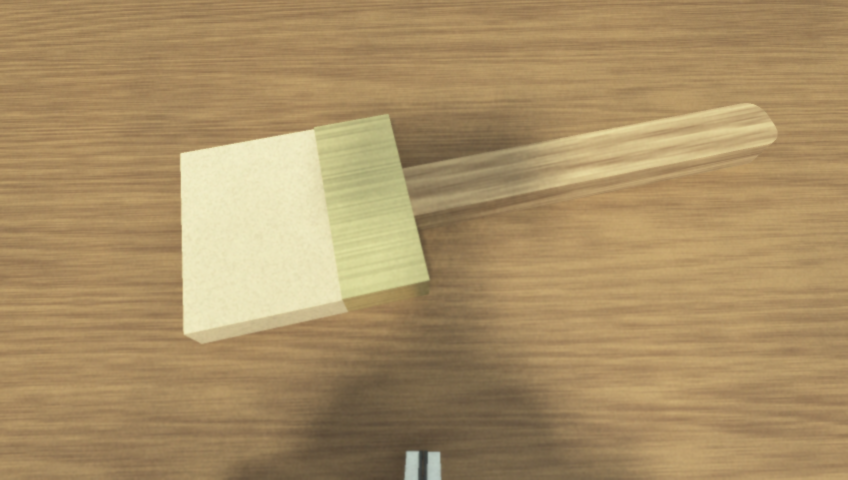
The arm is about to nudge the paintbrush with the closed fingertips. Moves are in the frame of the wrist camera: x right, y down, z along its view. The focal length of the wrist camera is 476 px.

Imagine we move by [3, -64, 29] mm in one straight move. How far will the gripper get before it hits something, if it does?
About 46 mm

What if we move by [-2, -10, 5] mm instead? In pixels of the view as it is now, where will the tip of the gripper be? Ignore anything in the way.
[417, 421]

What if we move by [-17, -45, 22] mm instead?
[366, 286]
